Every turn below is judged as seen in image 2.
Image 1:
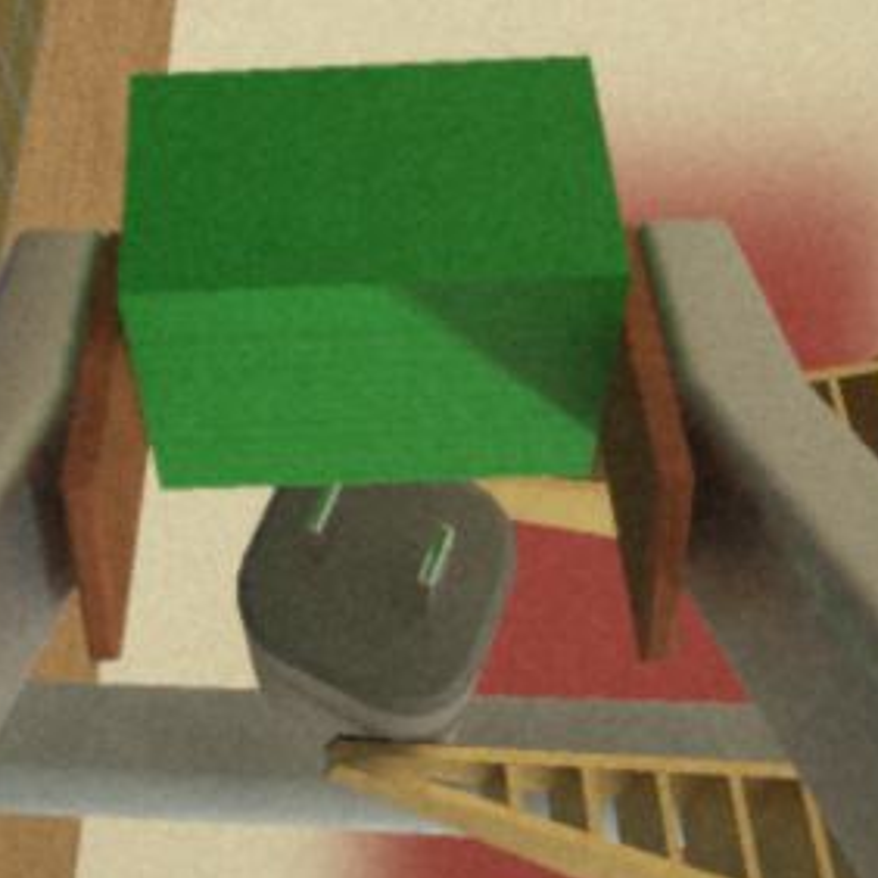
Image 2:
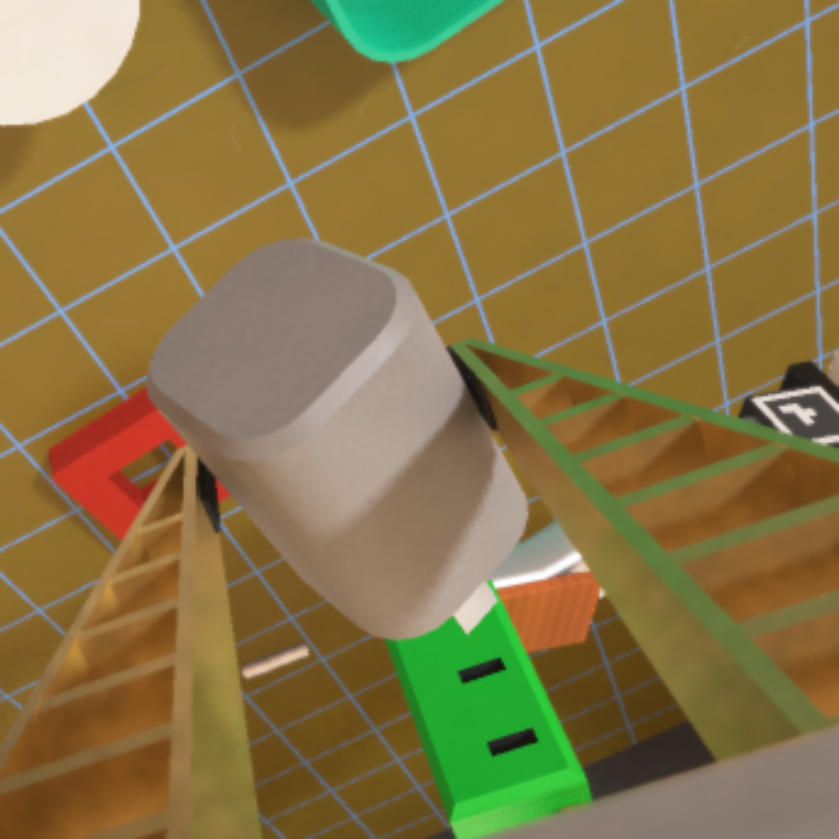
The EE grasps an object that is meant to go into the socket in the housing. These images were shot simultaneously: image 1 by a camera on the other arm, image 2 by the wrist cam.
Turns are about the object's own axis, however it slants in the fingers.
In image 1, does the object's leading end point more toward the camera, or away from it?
Toward
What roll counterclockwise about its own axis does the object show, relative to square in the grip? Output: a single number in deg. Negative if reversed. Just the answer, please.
+27
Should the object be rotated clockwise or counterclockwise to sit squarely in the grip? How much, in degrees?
Clockwise, 27 degrees
